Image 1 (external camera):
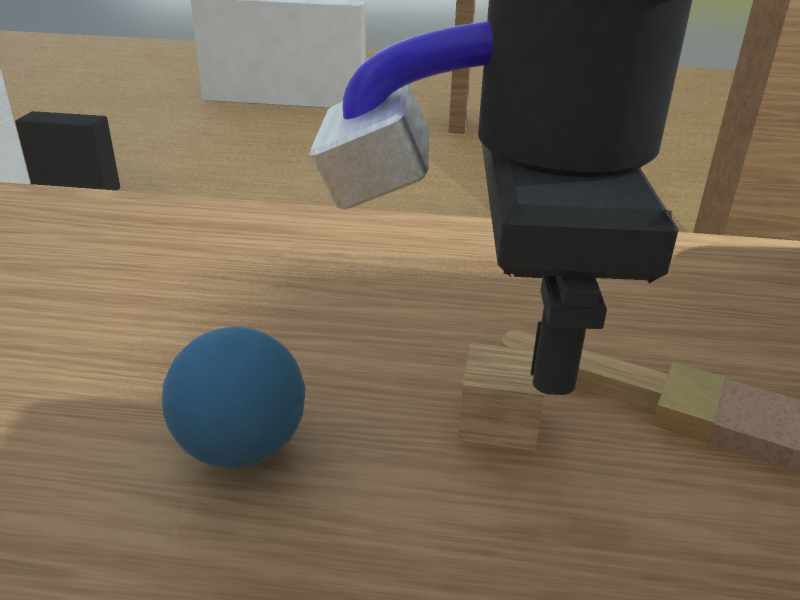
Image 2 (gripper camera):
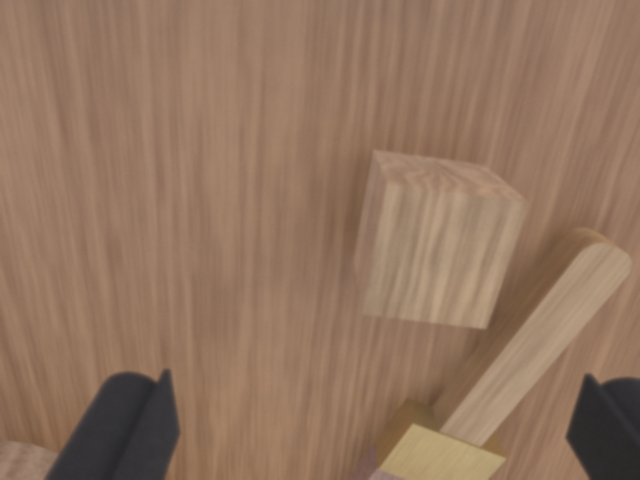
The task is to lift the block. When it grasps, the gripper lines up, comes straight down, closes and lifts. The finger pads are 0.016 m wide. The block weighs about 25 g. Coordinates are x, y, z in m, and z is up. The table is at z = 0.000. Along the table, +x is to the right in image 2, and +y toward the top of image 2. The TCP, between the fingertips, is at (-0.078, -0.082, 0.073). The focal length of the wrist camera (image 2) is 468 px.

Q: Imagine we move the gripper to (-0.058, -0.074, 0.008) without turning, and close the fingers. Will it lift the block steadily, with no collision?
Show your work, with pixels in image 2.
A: Open fingertips: (299, 223) and (541, 225)
Their height above the table: 0.008 m
Way in: clear.
The fingers overlap it by 0.025 m from their tips.
Width at the pads: 0.036 m
Once gripped, the pads press on it about 5° from head-on.
Weight: about 25 g
Center of mass: (427, 234), 0.001 m horizontally from the middle of where it's gripped
The pads can hold that.
Answer: Yes.

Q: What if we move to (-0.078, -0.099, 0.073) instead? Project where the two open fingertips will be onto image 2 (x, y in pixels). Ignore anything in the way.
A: (186, 464) and (555, 468)

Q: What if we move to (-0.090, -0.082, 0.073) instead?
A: (114, 401) and (511, 405)

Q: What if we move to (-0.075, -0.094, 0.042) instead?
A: (230, 349) and (517, 352)

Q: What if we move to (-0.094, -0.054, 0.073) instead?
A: (55, 265) and (515, 270)

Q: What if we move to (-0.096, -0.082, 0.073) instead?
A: (81, 401) and (477, 405)

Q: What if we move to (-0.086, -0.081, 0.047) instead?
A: (173, 315) and (485, 319)
